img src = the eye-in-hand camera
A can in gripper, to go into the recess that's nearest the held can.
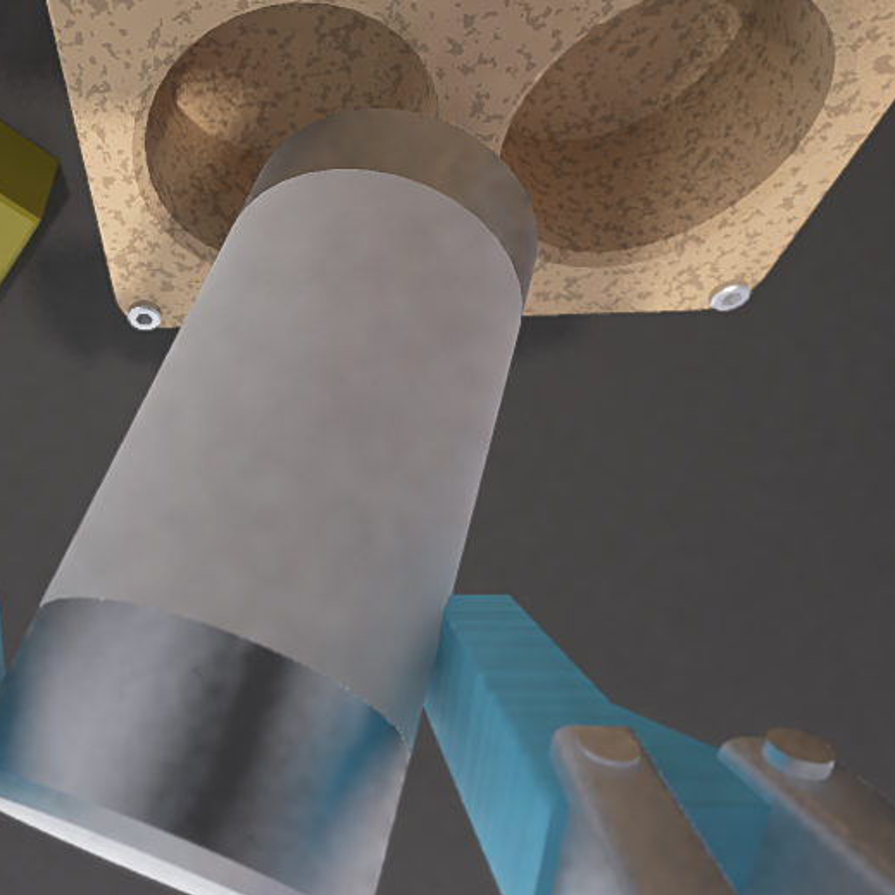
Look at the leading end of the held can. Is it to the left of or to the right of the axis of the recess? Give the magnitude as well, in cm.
Right, 1.48 cm
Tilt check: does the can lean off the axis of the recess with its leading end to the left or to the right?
Right
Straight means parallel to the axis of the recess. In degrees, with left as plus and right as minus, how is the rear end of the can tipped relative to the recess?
+20°
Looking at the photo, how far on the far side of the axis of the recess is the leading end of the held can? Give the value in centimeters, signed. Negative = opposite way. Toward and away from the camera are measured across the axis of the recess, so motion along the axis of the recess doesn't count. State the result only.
0.62
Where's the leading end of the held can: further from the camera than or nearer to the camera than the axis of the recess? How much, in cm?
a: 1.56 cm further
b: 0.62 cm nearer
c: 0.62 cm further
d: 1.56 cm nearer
c
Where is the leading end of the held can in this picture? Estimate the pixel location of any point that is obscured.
(389, 235)
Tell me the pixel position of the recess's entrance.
(291, 162)
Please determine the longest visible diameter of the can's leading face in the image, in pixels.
262 px
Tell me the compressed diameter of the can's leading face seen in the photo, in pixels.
211 px
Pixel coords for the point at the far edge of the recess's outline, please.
(307, 269)
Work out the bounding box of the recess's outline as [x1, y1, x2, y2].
[144, 11, 441, 271]
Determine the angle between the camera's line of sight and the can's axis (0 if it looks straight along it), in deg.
42 degrees
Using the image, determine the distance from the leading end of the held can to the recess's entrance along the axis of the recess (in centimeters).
1.38 cm
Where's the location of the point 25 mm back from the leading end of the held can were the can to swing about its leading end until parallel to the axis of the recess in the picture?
(405, 356)
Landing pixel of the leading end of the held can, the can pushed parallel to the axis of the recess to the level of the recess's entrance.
(381, 177)
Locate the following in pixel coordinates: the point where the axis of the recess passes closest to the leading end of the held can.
(294, 220)
